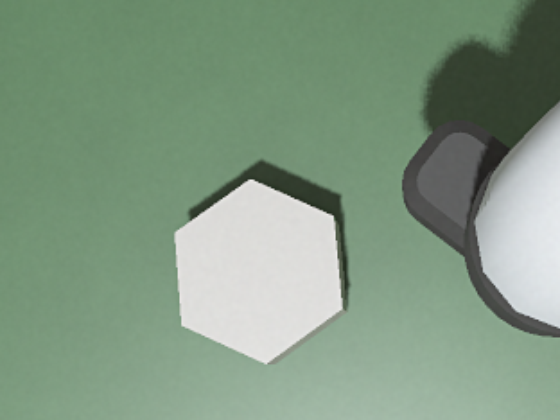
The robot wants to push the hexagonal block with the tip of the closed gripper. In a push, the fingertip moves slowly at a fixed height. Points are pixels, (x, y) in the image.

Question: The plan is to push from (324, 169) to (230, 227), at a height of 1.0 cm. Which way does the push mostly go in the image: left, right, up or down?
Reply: left

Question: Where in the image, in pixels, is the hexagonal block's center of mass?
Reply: (263, 273)

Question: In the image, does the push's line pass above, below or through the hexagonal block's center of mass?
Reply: Above it

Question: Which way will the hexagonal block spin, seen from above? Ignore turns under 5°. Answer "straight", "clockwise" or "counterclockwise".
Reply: counterclockwise
